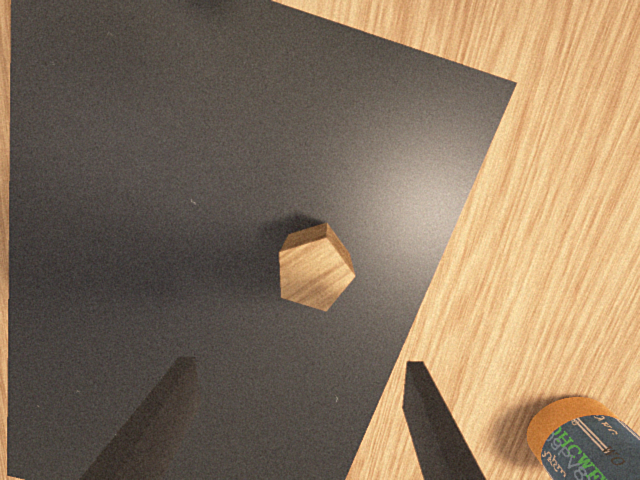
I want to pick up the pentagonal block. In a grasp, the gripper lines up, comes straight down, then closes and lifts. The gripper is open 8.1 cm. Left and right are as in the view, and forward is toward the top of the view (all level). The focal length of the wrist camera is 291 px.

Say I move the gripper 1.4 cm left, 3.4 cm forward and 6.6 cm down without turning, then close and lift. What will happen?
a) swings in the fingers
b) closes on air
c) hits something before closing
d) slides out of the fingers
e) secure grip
e

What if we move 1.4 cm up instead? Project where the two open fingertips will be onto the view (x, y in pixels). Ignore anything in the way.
(181, 409) and (414, 414)

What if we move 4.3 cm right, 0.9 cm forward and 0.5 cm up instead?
(306, 373) and (529, 377)
